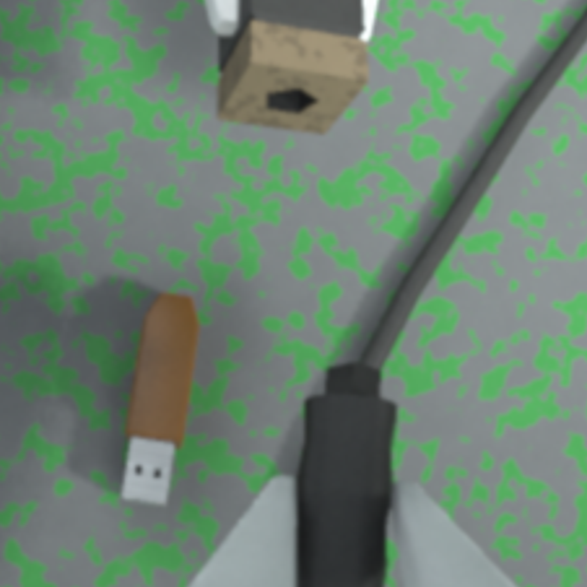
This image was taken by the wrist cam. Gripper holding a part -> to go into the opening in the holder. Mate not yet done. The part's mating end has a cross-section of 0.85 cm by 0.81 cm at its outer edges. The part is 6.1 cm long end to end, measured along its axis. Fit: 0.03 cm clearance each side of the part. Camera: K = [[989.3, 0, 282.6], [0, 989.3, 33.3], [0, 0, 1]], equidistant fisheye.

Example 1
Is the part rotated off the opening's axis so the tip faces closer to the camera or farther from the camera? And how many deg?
farther, 8°

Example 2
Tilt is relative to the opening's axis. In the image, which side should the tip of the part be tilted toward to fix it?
Left

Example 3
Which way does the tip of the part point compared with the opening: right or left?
Right

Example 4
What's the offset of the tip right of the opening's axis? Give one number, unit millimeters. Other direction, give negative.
9

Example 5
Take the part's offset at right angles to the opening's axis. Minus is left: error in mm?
9 mm

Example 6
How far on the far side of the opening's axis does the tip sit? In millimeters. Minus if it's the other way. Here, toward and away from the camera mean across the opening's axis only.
9

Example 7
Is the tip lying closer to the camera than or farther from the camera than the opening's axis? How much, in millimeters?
farther, 9 mm

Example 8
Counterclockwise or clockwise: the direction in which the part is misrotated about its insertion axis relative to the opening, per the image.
counterclockwise

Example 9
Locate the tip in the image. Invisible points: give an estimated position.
(354, 371)

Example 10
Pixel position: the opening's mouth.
(290, 101)

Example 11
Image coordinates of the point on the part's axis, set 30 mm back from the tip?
(338, 560)

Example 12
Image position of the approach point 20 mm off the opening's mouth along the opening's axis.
(292, 214)

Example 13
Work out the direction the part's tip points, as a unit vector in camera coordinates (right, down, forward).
[0.10, -0.77, 0.64]

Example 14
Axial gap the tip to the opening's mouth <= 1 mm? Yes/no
no

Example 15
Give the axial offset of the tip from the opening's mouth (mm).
43 mm

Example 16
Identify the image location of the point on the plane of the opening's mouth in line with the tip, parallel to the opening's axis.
(343, 125)
